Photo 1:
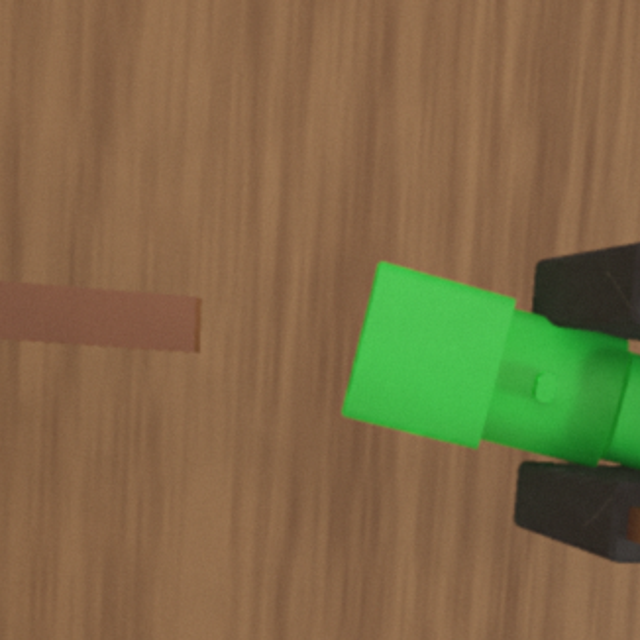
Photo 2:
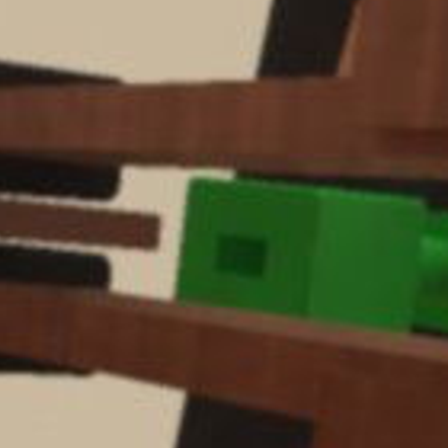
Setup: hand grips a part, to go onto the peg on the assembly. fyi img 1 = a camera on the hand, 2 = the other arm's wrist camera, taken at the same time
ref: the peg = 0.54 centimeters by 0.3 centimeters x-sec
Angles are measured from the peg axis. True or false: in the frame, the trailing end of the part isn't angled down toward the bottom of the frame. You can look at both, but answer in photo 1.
False
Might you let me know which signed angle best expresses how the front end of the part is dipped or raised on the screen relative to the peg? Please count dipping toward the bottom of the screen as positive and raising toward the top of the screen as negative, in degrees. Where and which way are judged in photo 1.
-11°
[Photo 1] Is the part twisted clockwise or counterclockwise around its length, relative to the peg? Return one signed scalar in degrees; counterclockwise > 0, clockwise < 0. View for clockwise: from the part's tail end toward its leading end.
2
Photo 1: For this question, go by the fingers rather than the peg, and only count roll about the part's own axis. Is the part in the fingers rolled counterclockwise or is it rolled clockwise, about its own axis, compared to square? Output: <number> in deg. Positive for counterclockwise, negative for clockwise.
2
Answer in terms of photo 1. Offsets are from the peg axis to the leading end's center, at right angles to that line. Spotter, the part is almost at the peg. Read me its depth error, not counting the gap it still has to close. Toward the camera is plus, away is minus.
-1.4 mm
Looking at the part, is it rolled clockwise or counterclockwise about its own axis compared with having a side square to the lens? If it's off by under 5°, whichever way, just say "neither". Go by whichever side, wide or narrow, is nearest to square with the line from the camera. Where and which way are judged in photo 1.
neither
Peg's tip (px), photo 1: [197, 325]
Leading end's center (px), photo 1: [362, 338]
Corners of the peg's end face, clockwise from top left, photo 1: [196, 296], [201, 299], [199, 353], [193, 352]
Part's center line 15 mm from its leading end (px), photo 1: [503, 376]
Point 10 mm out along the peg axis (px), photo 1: [303, 333]
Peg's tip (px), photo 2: [132, 230]
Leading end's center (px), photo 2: [240, 256]
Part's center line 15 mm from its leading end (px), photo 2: [356, 264]
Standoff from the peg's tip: 15.8 mm
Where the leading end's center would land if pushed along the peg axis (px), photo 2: [131, 247]
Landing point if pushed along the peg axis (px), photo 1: [200, 326]
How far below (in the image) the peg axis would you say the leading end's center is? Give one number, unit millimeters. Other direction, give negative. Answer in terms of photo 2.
1.4
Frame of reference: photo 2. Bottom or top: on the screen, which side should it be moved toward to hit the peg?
top
